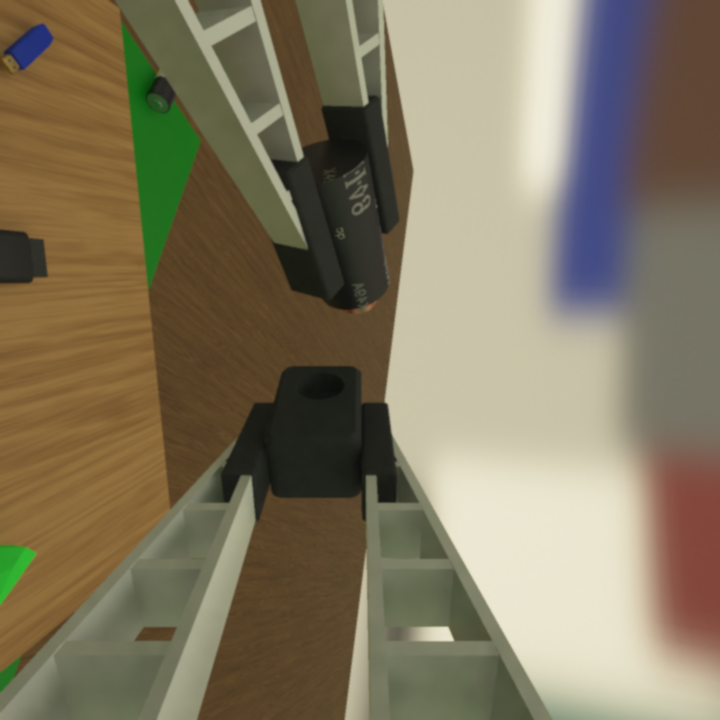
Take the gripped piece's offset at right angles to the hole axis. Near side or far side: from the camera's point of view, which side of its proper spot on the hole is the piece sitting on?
Far side
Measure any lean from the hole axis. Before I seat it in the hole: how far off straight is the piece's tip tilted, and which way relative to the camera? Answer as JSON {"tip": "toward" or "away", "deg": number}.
{"tip": "away", "deg": 17}
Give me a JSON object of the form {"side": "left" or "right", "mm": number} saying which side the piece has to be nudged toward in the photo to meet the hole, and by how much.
{"side": "left", "mm": 10.0}
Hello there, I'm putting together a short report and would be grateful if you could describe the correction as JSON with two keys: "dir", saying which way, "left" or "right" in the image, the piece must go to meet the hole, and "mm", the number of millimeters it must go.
{"dir": "left", "mm": 10.0}
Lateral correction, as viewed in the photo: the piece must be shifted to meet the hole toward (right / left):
Left
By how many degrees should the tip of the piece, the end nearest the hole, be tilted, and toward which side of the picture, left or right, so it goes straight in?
12° to the left
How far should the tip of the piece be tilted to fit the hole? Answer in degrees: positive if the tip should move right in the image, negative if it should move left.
-12°
